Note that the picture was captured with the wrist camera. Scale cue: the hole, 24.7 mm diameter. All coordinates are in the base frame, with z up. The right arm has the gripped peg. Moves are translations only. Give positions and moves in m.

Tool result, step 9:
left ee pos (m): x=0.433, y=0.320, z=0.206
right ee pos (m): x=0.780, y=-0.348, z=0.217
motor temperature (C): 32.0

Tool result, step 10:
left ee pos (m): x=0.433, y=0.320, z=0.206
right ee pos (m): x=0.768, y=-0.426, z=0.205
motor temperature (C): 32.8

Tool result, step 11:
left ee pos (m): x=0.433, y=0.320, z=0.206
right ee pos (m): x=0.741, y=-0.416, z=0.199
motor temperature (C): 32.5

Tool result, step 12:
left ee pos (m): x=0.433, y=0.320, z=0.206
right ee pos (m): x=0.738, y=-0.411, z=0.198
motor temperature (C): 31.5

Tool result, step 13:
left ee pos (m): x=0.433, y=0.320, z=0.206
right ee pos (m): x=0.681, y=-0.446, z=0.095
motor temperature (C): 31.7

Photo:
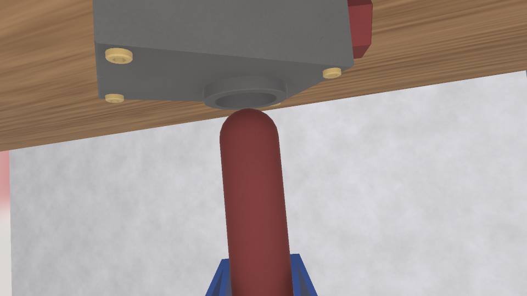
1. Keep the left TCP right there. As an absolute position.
x=0.433, y=0.320, z=0.206
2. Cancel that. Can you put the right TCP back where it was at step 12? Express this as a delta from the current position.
x=0.057, y=0.035, z=0.103
